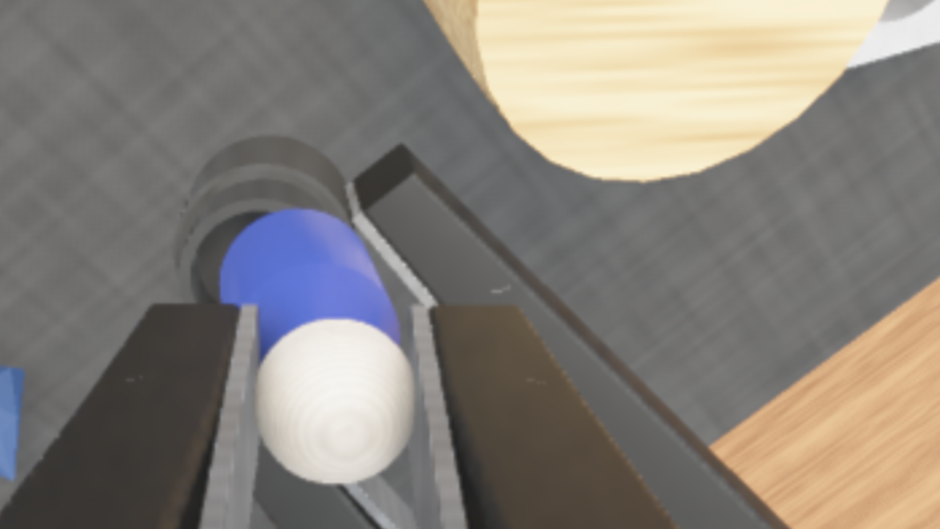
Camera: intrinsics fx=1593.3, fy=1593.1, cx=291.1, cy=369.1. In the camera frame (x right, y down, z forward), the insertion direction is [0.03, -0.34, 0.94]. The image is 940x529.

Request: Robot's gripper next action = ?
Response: Swing the grasped part's rear end 8° left and 3° to the near side, pivoting on its leading end. Move the grasped part 3 mm left and 8 mm to the far side. Then slide it straight in.
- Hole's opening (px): [260, 279]
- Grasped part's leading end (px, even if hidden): [295, 280]
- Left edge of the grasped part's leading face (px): [225, 275]
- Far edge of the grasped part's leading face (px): [286, 345]
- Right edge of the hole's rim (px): [330, 287]
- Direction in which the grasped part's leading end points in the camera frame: [-0.11, -0.39, 0.91]
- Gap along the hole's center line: 25 mm
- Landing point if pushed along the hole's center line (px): [301, 212]
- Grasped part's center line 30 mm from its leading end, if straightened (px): [285, 400]
